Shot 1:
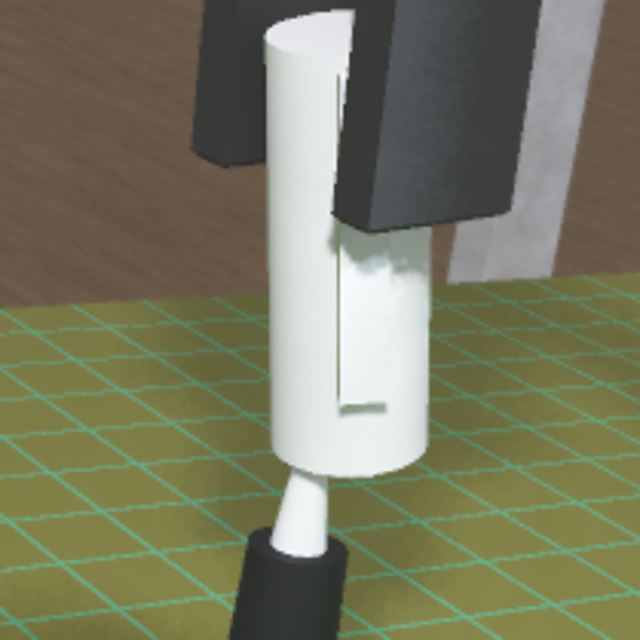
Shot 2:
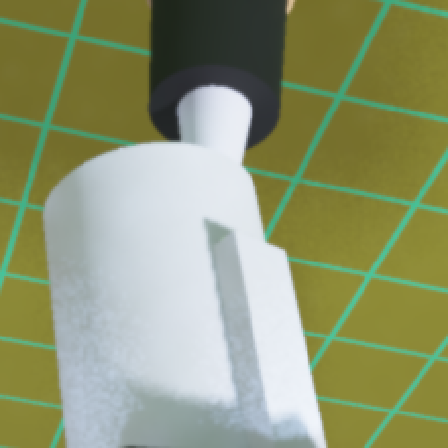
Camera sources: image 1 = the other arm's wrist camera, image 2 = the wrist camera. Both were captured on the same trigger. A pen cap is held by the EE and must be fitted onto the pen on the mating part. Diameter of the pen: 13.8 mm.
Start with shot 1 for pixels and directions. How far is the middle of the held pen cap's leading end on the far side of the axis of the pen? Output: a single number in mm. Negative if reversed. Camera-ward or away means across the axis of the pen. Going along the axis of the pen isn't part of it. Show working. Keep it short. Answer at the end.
Shot 1: leading end at x=349, y=444, pen at x=311, y=464
Shot 2: leading end at x=149, y=207, pen at x=210, y=199
Let g be the gap along the axis, d the offset away from shot 1's camera, and s the offset to the right in shot 1
s ≈ 4.1 mm
In shot 1 it looks 3.2 mm out along the axis: 0.94 g + 0.34 d = 3.2
In shot 2 it looks -5.3 mm across the axis (right is positive): -0.79 d - 0.61 s = -5.3
Solving: g = 2.1 mm, d = 3.5 mm
Answer: 3.5
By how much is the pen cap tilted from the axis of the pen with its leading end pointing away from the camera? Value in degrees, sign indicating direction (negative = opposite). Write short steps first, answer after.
If it were straight, the pen cap would be seen about 71° from end-on
It's seen about 65° from end-on
Its tail end leans 71 - 65 = 6° closer to the camera, so its leading end points farther from the camera
Answer: 6
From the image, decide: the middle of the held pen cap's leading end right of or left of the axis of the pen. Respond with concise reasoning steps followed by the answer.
Leading end at x=349, y=444, pen at x=311, y=464
Gap along the axis ≈ 2.1 mm
Pushed straight on, it lands at x=346, y=460
Its miss has a component of 33.9 px right
Scale that way ≈ 8.29 px/mm
Offset = 33.9 / 8.29 = 4.1 mm
Answer: Right
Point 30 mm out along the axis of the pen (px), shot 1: x=349, y=224
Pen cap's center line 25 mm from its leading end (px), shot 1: x=349, y=250
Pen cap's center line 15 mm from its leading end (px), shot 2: x=171, y=353
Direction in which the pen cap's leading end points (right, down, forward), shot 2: [-0.14, -0.81, 0.57]
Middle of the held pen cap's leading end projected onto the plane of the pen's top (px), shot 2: x=151, y=188
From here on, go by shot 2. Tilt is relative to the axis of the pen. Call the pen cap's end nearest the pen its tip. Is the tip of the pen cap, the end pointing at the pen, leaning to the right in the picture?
No
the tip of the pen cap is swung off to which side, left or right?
left
